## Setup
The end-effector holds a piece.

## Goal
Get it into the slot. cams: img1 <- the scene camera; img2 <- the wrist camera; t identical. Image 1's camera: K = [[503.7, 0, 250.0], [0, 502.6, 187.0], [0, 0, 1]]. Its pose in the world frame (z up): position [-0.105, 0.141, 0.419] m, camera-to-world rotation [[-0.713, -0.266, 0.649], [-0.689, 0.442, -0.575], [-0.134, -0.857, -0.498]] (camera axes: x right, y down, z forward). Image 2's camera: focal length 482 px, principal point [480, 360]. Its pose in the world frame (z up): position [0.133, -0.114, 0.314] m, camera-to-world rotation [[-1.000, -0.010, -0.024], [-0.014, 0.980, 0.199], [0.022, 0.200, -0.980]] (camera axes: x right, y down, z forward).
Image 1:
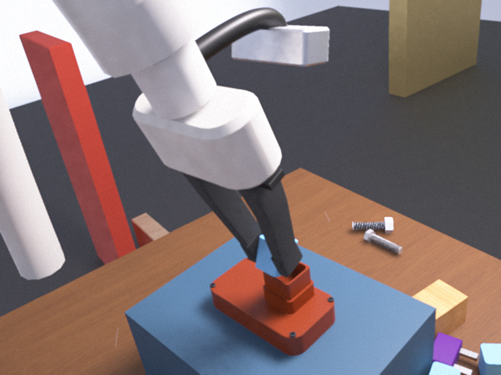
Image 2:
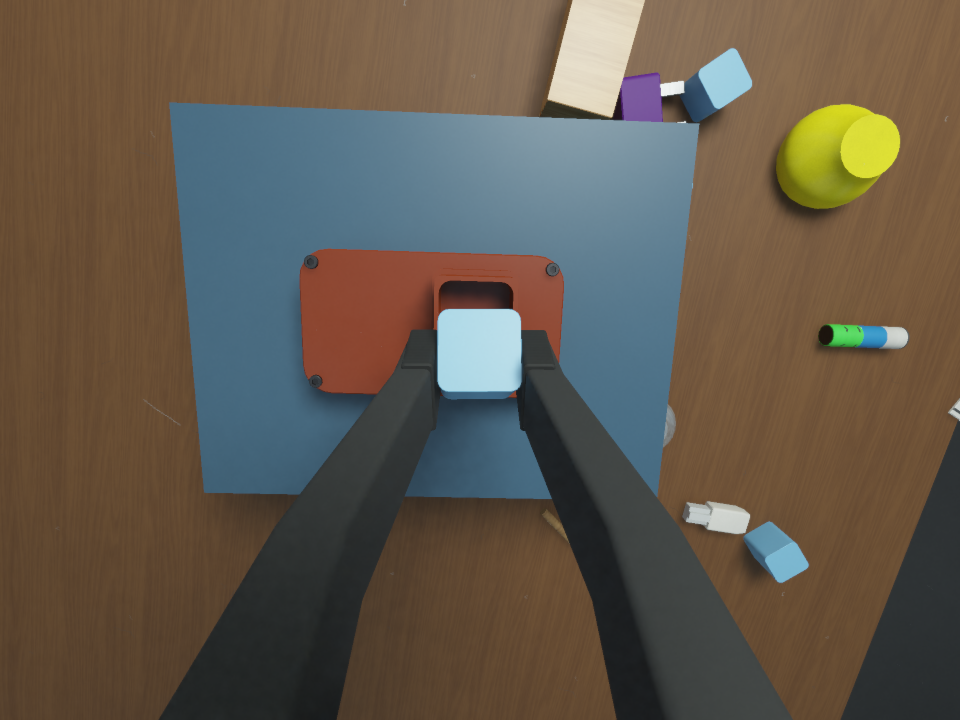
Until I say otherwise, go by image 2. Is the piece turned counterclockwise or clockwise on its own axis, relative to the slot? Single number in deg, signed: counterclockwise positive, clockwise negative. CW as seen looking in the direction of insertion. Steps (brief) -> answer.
Across its leading end, its midline runs from [441, 364] to [511, 363]
Matched to the slot, that would run from [441, 362] to [511, 364]
So it's rolled about 2° counterclockwise
Final answer: 2
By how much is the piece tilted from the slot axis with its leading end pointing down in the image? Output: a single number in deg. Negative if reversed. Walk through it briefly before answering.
Leading end at [476, 363]
20 mm back along its center line: [478, 353]
If it were straight, that would be at [477, 377]
The difference has a component of 23.1 px up in the image
At about 3.29 px/mm, that's 23.1 / 3.29 = 7.0 mm
Its back end leans asin(7.0 / 20) = 20° that way, so its leading end points down in the image
Final answer: 20
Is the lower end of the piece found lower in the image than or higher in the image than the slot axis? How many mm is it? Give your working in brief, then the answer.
Leading end at [476, 363], slot at [475, 318]
Gap along the axis ≈ 10.5 mm
Pushed straight in, it lands at [476, 357]
Its miss has a component of 39.1 px down in the image
Scale that way ≈ 2.77 px/mm
Offset = 39.1 / 2.77 = 14.1 mm
Final answer: lower, 14.1 mm
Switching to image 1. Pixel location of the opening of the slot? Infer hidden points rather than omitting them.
[286, 269]
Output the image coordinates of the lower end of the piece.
[274, 268]
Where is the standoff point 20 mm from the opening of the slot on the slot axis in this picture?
[283, 250]
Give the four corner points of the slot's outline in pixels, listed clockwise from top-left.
[264, 271], [284, 255], [308, 267], [287, 283]
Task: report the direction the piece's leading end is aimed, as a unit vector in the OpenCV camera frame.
[-0.13, 0.95, 0.27]
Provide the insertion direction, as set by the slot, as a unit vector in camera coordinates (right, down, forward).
[0.13, 0.86, 0.50]
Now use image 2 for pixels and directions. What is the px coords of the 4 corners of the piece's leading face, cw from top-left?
[441, 329], [510, 329], [512, 398], [440, 399]
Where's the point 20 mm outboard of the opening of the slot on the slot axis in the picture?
[476, 326]
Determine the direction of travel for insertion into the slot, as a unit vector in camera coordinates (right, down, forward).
[-0.02, -0.20, 0.98]
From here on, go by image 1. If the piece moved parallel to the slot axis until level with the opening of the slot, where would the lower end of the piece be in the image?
[275, 278]
